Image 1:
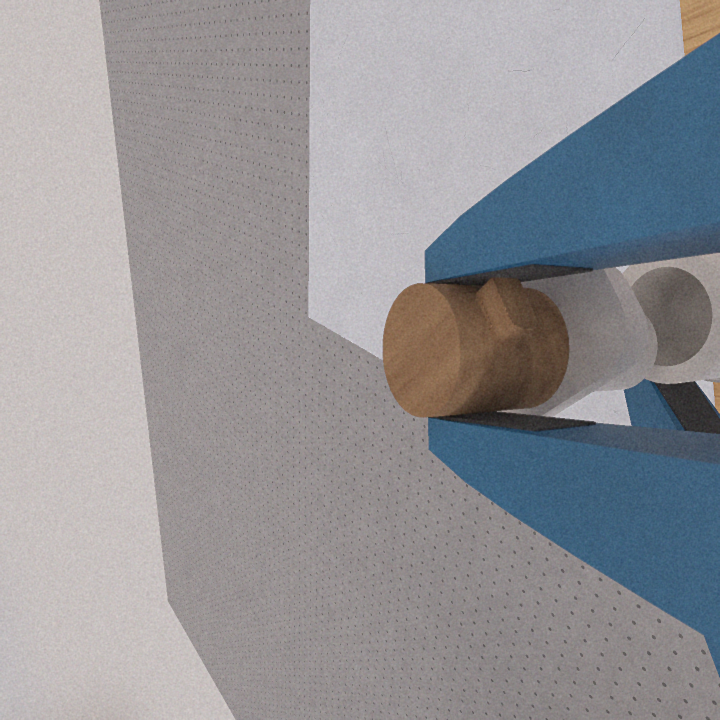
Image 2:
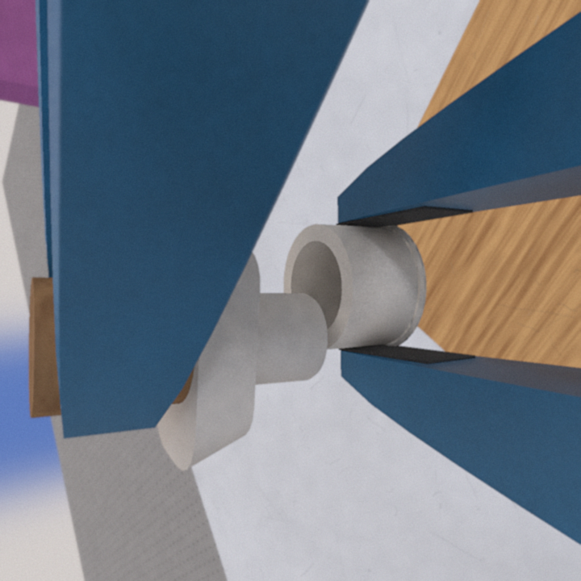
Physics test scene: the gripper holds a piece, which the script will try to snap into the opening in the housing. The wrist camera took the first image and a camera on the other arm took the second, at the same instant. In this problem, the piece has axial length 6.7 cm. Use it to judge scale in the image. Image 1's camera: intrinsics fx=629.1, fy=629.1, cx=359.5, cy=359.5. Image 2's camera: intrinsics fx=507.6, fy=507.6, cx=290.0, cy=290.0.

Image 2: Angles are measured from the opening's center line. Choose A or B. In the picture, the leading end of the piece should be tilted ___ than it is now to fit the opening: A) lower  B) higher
B
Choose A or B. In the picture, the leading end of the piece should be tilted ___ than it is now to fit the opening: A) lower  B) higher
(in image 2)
B
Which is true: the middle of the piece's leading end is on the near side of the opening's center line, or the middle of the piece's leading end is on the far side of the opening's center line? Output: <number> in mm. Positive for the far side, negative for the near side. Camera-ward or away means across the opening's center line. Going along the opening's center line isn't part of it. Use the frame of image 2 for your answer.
+1.3
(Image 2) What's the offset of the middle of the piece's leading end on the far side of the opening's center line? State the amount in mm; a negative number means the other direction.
+1.3
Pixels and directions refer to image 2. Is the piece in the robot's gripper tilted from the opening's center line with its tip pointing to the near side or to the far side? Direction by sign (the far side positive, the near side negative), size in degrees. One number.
-1
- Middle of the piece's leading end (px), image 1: [619, 345]
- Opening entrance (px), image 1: [663, 316]
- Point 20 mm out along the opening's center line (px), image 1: [611, 319]
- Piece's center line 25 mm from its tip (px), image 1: [554, 347]
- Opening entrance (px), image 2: [314, 287]
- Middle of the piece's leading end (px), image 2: [305, 336]
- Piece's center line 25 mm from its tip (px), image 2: [219, 339]
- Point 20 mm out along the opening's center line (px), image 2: [249, 288]
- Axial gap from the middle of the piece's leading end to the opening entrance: 3.0 mm
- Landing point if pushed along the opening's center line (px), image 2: [314, 335]
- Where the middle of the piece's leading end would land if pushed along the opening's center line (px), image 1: [627, 345]
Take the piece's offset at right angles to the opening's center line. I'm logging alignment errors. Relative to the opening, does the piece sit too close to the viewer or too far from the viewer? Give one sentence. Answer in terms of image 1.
It sits too far from the viewer.
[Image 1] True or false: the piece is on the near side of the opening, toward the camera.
False
